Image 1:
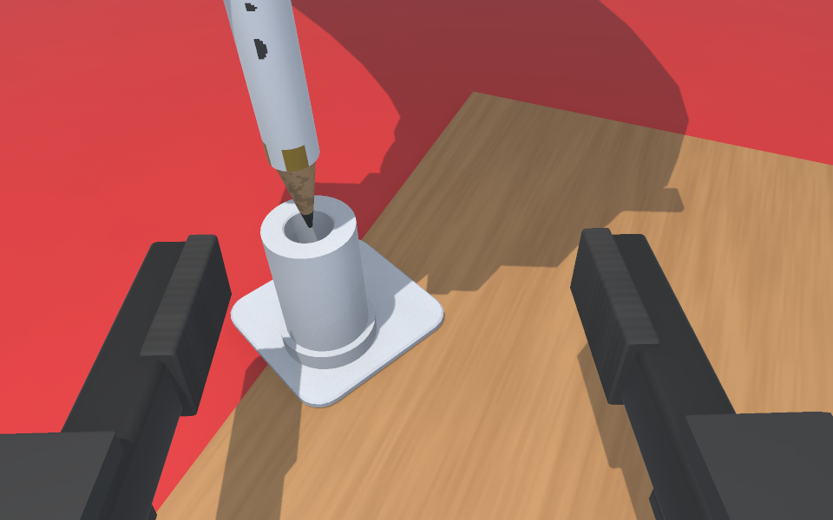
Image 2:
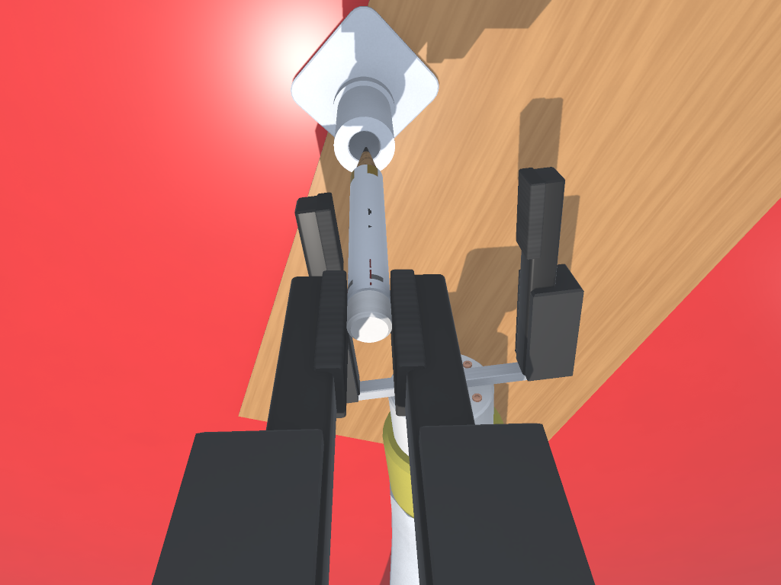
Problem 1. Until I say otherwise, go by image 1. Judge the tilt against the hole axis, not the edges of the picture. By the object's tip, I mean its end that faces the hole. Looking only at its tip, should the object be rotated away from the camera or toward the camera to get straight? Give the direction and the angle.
Toward the camera, 4°

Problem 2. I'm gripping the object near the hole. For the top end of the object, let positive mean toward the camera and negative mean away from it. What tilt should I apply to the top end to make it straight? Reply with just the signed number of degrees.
-4

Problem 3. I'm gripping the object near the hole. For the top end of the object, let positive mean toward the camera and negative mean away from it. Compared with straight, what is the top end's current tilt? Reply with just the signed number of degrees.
4

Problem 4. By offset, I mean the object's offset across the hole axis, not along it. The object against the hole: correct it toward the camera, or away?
away

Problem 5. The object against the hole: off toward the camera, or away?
toward the camera

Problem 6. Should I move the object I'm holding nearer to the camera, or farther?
I should move it farther.
